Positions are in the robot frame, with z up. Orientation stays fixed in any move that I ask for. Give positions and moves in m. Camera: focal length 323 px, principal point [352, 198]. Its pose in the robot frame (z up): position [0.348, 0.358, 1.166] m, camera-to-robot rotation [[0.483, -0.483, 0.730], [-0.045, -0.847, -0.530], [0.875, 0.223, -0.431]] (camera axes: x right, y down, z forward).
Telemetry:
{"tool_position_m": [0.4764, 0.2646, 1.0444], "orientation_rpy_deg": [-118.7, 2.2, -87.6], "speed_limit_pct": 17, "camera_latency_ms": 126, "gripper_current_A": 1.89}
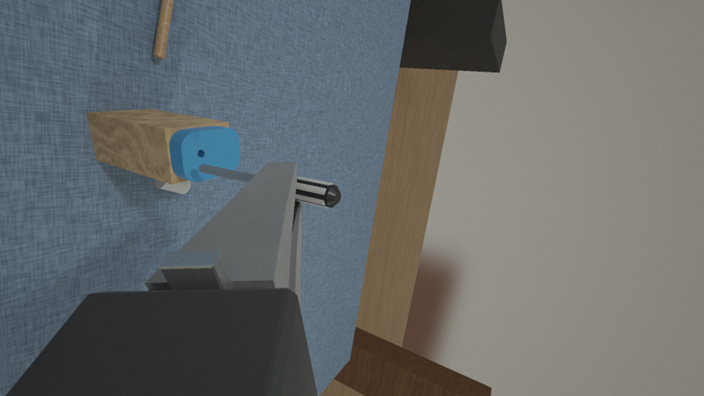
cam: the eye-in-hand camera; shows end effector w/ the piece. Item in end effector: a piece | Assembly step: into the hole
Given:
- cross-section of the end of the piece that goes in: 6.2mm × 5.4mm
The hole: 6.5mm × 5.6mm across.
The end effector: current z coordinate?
1.0444 m
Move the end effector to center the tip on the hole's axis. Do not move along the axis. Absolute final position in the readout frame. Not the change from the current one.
[0.4879, 0.2683, 1.0444]
